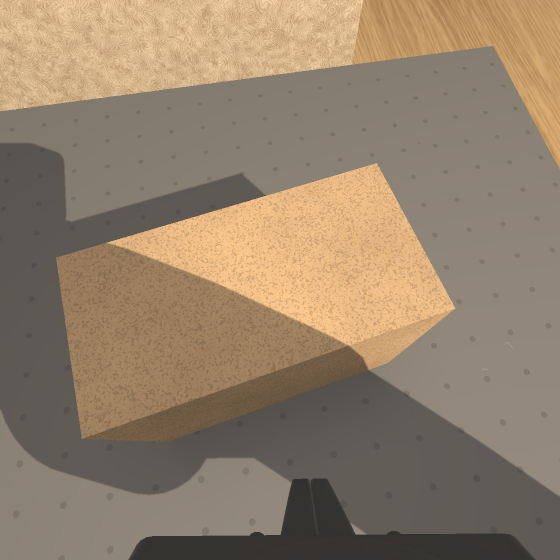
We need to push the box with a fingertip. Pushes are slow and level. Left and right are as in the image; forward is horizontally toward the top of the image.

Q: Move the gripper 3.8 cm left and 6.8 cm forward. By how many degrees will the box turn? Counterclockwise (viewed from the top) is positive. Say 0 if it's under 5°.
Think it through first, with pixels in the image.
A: The push goes from [310, 485] to [221, 319].
In the image, it goes mostly up.
The center of mass is at [257, 321]. Projected to the push's height, it's at [259, 327].
The push's line passes left of the center of mass.
Pushing up, left of the center of mass, turns it clockwise.
Answer: -32

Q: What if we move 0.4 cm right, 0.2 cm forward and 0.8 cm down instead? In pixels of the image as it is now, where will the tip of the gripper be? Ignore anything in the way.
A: [319, 478]

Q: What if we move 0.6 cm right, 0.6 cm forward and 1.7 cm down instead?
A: [321, 466]

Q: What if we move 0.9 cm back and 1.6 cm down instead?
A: [308, 507]

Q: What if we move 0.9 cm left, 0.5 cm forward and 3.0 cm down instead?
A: [286, 467]
